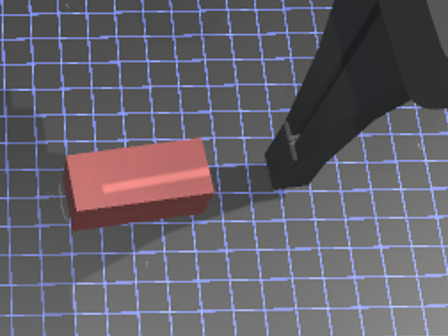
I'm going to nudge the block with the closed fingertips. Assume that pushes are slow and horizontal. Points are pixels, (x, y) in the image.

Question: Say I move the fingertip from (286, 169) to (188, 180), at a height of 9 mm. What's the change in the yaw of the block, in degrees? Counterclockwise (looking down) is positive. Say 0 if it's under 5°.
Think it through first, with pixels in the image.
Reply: In the image, it goes mostly left.
The center of mass is at (135, 185).
The push's line passes through the center of mass.
Pushing left, through the center of mass, slides it with almost no turn.
Answer: 0
